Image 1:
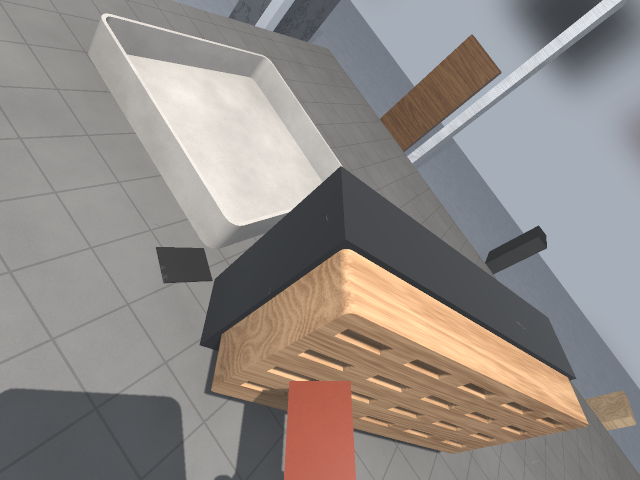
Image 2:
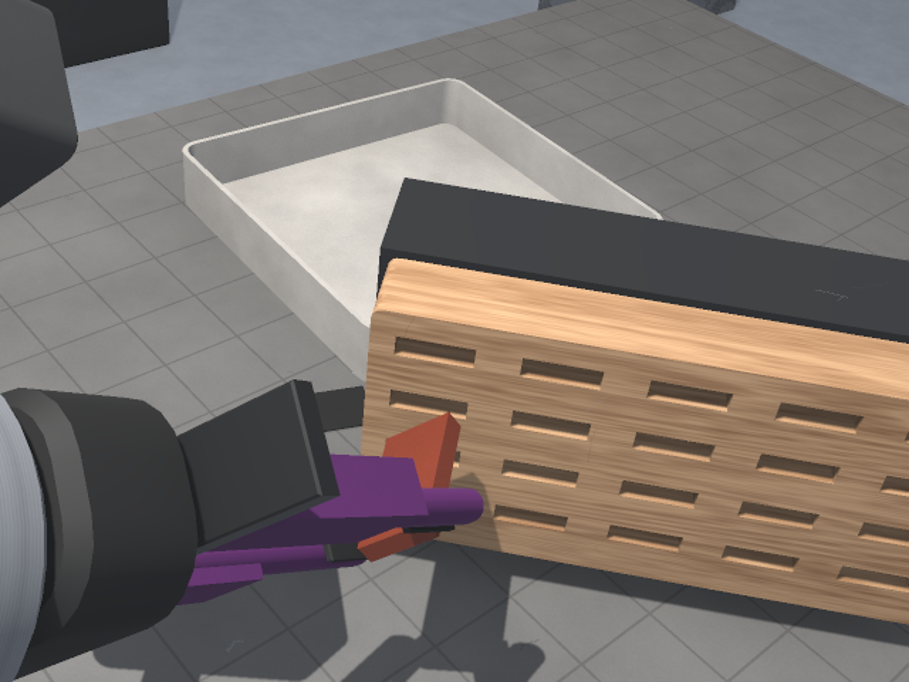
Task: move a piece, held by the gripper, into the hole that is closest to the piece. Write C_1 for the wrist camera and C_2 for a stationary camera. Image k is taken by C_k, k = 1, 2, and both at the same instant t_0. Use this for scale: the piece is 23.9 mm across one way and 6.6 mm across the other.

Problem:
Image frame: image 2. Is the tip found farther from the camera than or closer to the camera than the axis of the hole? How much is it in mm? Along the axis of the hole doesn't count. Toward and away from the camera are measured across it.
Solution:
farther, 4.5 mm

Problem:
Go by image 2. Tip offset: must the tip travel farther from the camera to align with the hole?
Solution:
no

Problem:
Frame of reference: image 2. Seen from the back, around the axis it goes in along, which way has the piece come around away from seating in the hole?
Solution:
Counterclockwise

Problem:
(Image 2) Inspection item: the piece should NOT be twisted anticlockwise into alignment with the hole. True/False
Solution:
True
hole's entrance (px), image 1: (326, 360)
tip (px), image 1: (320, 383)
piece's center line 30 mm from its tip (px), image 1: (320, 471)
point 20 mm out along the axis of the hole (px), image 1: (327, 413)
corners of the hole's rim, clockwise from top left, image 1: (297, 355), (309, 349), (354, 366), (342, 371)
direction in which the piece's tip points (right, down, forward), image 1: [0.00, -0.75, 0.66]
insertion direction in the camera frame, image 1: [0.00, -0.75, 0.66]
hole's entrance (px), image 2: (428, 404)
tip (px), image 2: (423, 432)
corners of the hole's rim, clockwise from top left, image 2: (390, 389), (468, 402), (465, 419), (389, 406)
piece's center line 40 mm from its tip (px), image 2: (401, 527)
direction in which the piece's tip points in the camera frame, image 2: [0.14, -0.61, 0.78]
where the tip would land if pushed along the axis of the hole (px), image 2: (427, 415)
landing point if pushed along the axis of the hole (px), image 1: (320, 364)
